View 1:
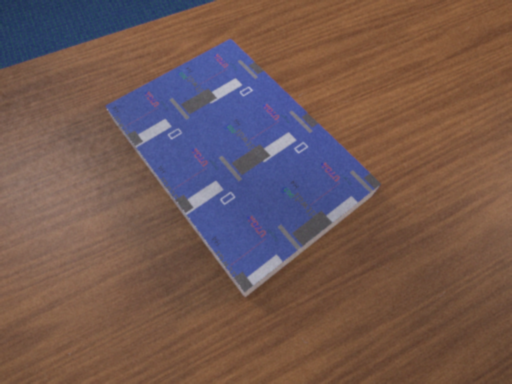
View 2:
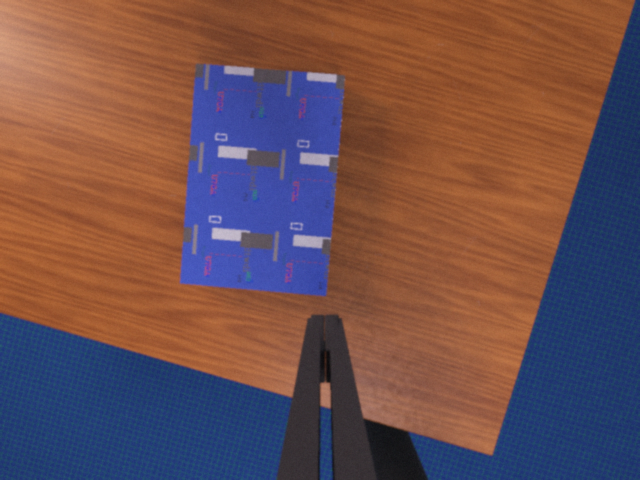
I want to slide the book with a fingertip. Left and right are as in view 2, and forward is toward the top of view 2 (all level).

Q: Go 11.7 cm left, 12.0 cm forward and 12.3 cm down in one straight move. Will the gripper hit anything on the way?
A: Yes.
